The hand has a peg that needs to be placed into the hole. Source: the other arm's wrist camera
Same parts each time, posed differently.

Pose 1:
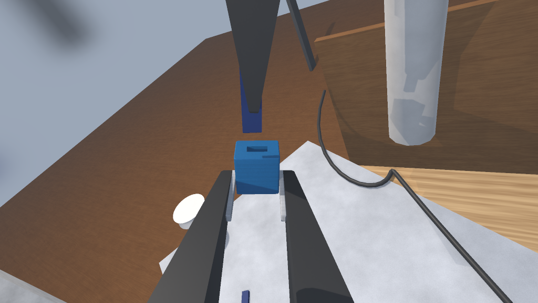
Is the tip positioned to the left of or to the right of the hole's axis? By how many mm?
2.2 mm left

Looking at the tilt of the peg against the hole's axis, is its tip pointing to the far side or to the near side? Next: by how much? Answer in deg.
1 degree to the far side

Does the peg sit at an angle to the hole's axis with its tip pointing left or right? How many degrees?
0 degrees

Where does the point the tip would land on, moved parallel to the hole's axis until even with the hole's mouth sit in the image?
(252, 148)

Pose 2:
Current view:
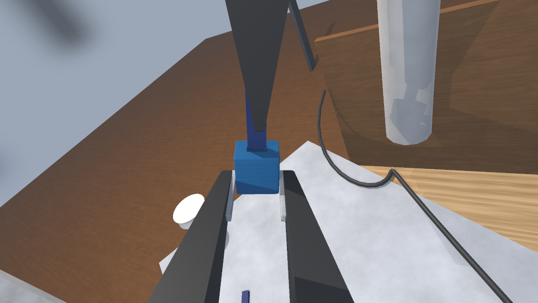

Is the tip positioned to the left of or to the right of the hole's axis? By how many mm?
0.0 mm

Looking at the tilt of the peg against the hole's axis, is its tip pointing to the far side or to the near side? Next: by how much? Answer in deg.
0 degrees

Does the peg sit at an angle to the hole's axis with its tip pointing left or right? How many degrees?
0 degrees

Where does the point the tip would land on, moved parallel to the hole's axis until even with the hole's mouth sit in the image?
(257, 148)

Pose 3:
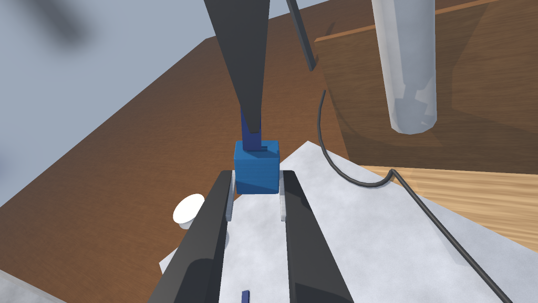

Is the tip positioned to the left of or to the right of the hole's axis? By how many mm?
2.5 mm left

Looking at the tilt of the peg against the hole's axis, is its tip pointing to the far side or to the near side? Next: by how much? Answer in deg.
0 degrees

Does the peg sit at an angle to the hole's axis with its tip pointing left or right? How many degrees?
0 degrees

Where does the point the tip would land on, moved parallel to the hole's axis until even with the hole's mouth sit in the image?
(252, 149)
